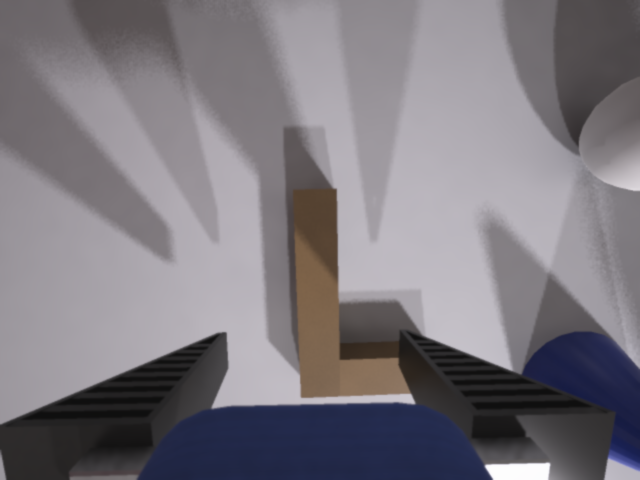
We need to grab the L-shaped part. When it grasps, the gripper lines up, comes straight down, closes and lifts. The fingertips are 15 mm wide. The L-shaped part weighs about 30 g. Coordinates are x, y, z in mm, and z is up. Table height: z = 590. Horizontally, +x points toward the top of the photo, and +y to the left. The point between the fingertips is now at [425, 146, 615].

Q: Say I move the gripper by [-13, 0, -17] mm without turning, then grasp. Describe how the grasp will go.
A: A finger hits the L-shaped part on the way in.
